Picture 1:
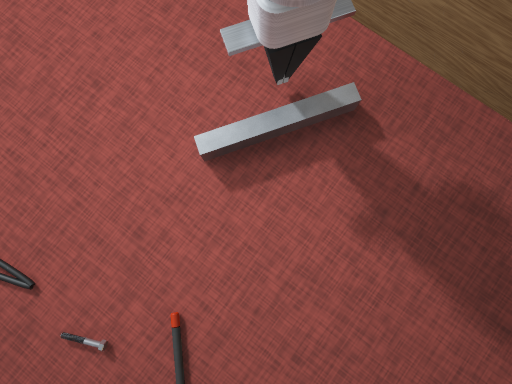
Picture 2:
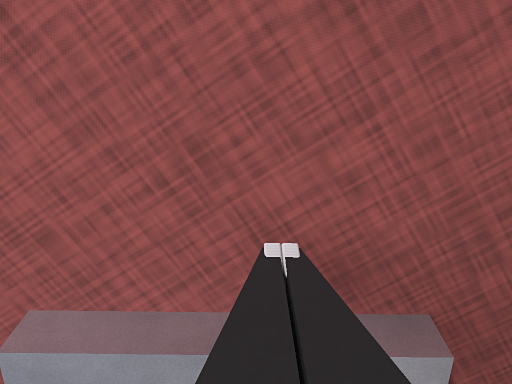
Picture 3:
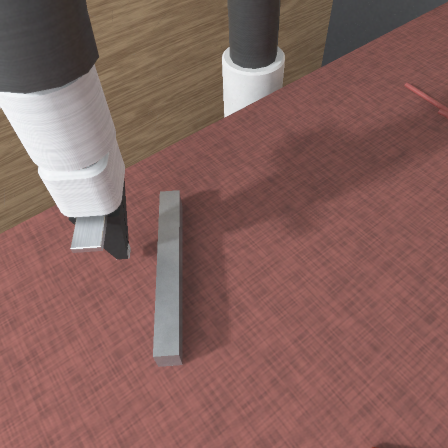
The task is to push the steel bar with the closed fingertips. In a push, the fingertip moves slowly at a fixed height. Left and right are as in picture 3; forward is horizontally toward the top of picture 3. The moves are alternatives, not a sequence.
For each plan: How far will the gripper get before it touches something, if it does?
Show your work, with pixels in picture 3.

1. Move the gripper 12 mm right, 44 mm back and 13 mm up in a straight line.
Path of the gripper's tip: (123, 253) to (126, 288)
Height above the table: 14 mm to 27 mm
Nothing is in the way.
Answer: All the way

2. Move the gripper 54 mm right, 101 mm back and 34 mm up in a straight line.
Path of the gripper's tip: (123, 253) to (165, 344)
Height above the table: 14 mm to 48 mm
Nothing is in the way.
Answer: All the way

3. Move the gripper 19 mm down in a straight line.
Path of the gripper's tip: (123, 253) to (128, 264)
Height above the table: 14 mm to -5 mm
After 15 mm, a finger hits the table at (133, 256).
Answer: About 15 mm

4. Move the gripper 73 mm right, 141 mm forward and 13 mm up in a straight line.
Path of the gripper's tip: (123, 253) to (203, 141)
Height above the table: 14 mm to 27 mm
After 54 mm, a finger hits the steel bar at (159, 207).
Answer: About 54 mm

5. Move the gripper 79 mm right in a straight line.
Path of the gripper's tip: (123, 253) to (205, 252)
Height above the table: 14 mm to 14 mm
After 28 mm, a finger hits the steel bar at (158, 246).
Answer: About 28 mm
